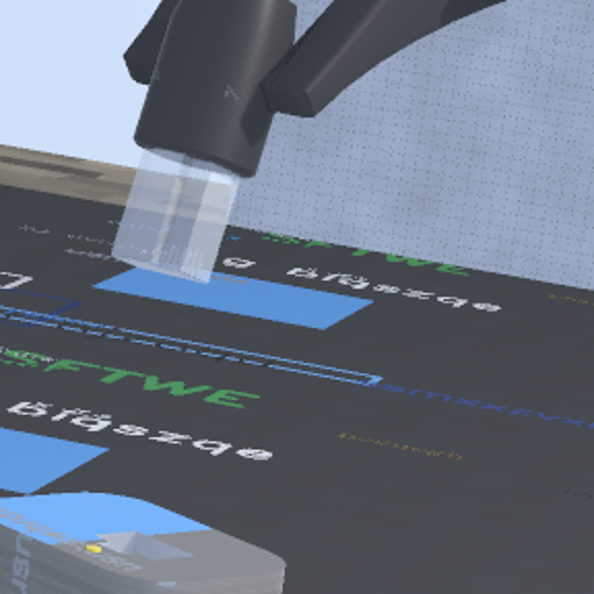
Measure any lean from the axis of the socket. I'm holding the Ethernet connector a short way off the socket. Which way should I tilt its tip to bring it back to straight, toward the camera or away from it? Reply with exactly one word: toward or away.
away
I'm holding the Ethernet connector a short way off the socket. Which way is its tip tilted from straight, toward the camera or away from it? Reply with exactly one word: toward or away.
toward
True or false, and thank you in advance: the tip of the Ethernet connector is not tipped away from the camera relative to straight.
True
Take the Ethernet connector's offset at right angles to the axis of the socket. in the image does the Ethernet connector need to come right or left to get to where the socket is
right
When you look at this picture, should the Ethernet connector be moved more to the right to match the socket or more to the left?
right
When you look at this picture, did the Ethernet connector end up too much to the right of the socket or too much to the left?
left
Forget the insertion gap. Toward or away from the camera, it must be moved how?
Away from the camera
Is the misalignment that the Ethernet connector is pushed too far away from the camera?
No
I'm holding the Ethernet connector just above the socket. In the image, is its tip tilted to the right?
No
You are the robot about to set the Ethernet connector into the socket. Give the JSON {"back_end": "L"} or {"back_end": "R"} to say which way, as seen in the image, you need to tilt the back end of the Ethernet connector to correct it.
{"back_end": "L"}
